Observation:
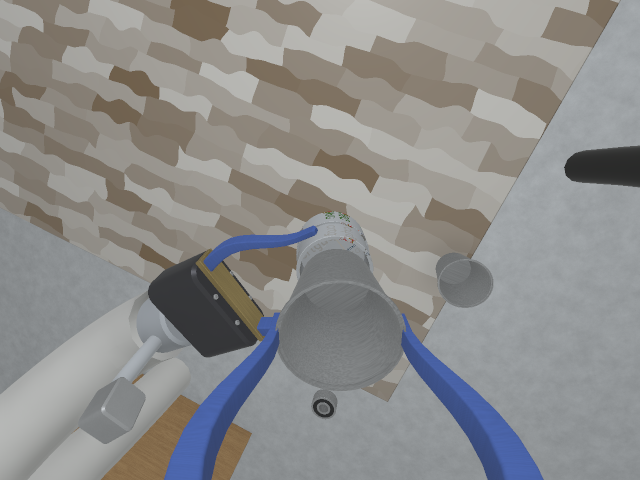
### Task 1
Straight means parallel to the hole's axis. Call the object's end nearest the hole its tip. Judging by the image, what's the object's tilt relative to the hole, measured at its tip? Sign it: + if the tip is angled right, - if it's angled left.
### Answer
1.5°
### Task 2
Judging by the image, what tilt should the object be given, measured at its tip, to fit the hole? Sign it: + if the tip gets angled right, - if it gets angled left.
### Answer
-1.5°
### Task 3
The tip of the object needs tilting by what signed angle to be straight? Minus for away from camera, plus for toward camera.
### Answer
+4.5°
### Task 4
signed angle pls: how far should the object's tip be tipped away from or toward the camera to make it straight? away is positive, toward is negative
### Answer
-4.5°
